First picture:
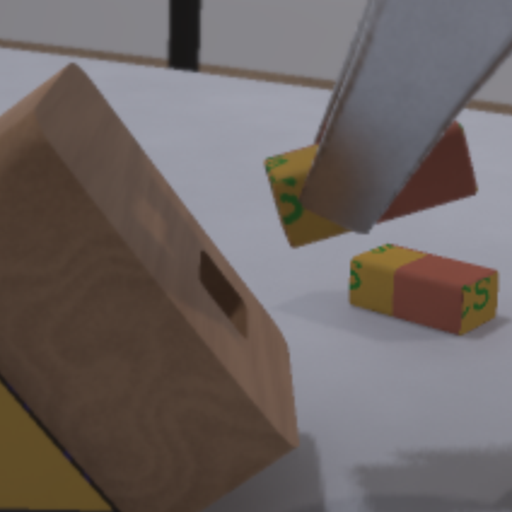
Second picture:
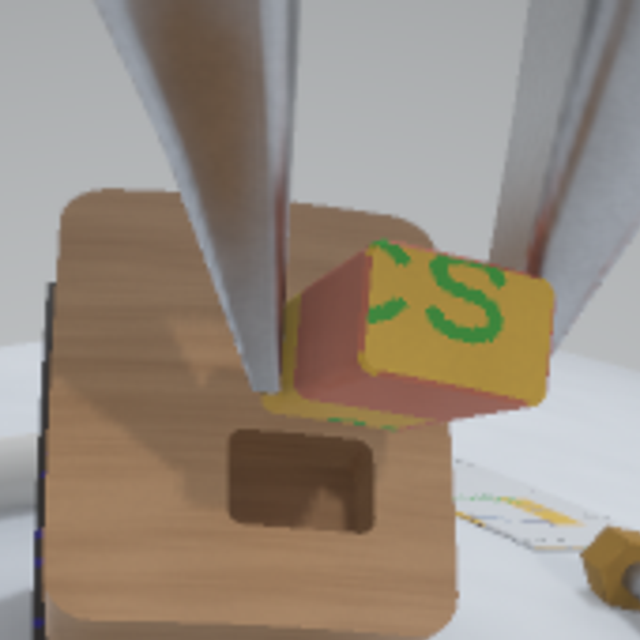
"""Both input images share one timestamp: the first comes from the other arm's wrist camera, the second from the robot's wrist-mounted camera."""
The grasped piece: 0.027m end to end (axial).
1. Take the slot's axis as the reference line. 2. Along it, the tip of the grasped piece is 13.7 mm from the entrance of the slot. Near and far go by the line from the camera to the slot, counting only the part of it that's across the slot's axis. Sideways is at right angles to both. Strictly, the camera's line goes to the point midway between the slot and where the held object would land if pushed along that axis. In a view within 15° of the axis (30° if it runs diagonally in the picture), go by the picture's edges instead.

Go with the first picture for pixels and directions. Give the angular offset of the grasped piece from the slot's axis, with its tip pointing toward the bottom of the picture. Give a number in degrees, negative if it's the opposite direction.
-18
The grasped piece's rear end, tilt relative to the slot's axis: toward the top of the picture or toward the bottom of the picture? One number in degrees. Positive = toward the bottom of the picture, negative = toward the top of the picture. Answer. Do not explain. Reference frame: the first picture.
18
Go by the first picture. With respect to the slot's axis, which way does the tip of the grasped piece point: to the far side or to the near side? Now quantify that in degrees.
near side, 10°
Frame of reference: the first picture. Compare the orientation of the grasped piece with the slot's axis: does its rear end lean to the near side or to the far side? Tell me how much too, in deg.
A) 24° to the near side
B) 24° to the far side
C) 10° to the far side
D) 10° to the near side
C
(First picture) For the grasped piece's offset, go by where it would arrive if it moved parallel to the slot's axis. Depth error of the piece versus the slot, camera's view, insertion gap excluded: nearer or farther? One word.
nearer
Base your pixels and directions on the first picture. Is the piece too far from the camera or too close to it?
Too close to the camera, by 0.8 mm.
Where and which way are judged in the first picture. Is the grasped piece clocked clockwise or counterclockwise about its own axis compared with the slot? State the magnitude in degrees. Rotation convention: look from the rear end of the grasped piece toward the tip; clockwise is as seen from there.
clockwise, 1°
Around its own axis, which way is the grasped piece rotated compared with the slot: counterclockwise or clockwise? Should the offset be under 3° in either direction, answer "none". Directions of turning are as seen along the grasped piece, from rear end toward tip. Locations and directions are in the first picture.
none
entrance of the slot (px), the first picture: (223, 293)
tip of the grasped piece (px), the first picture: (276, 203)
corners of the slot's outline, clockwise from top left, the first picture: (201, 246), (246, 304), (248, 343), (198, 280)
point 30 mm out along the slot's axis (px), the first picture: (396, 172)
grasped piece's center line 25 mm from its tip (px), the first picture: (445, 154)
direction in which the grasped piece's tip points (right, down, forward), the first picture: [-0.94, 0.28, -0.20]
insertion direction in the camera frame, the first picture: [-0.82, 0.57, -0.01]
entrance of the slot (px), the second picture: (301, 480)
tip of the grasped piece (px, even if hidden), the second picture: (340, 369)
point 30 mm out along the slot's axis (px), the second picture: (384, 338)
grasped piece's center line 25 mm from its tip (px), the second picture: (450, 326)
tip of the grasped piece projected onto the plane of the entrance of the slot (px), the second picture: (307, 430)
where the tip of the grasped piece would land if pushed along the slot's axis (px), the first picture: (198, 258)
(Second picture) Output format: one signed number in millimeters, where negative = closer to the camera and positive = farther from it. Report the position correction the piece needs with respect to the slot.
-5.9
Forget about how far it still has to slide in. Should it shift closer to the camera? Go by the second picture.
Yes
